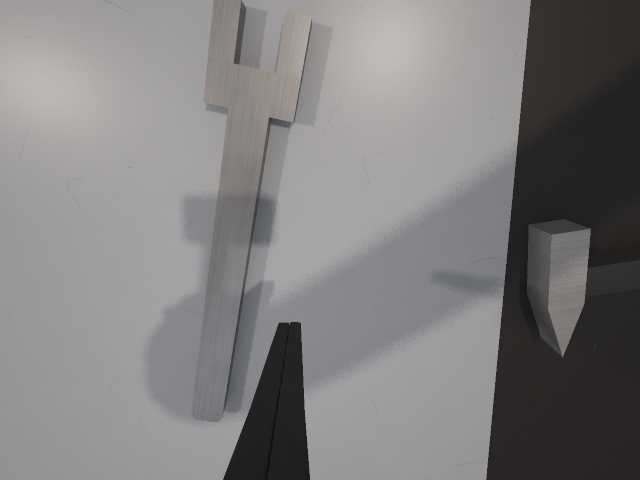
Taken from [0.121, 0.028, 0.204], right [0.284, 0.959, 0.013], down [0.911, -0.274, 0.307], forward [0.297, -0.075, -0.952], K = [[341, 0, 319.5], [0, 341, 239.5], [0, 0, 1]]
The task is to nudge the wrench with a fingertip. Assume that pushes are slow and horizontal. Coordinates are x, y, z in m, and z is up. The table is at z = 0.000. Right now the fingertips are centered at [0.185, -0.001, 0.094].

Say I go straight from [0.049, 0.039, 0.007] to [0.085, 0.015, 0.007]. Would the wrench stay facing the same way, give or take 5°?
Yes.
